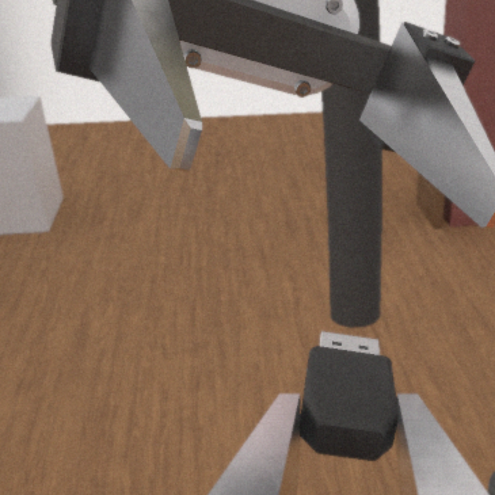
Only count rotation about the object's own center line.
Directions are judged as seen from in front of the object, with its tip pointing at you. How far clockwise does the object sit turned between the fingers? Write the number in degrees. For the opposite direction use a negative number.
-9
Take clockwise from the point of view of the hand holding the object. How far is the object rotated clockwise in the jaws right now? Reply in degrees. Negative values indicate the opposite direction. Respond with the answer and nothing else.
+9
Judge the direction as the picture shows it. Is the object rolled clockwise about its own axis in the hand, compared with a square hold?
Yes
